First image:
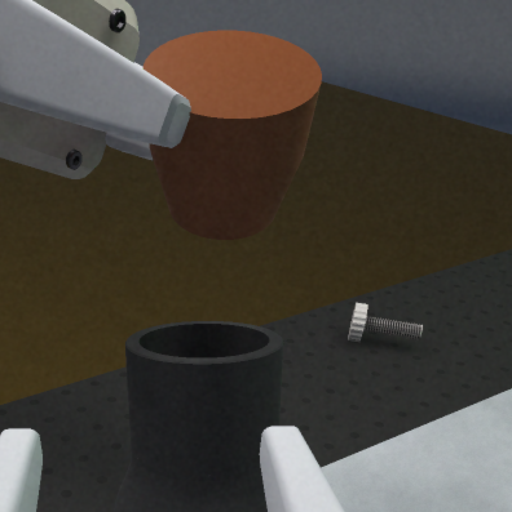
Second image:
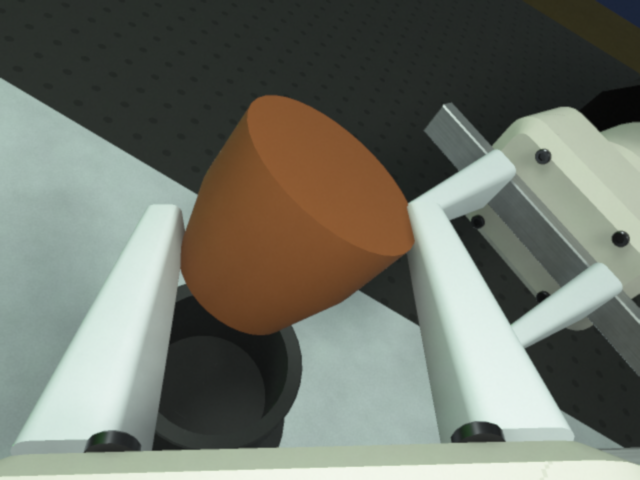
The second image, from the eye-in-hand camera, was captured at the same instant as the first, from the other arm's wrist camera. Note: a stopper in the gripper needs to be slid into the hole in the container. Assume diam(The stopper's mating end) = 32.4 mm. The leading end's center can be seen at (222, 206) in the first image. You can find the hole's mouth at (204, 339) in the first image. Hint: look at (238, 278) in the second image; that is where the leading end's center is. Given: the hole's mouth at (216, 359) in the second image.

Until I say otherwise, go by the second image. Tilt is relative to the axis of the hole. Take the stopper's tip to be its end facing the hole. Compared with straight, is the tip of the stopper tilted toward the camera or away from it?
The tip is tilted 24° toward the camera.
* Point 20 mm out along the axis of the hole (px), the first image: (203, 257)
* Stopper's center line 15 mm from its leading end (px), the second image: (285, 227)
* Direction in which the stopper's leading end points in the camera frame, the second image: [-0.61, 0.62, 0.49]
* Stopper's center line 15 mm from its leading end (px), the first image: (226, 142)
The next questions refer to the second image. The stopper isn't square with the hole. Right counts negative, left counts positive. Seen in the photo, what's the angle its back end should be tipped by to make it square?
19°
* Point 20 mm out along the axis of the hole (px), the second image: (227, 327)
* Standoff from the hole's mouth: 31.6 mm
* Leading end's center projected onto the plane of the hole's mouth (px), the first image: (221, 342)
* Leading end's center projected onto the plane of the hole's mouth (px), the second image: (218, 338)
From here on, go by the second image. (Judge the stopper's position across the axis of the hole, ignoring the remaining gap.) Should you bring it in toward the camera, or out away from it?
In toward the camera
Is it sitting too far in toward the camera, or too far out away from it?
Too far out away from it
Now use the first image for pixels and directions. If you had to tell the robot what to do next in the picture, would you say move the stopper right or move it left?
I'd say move it left.
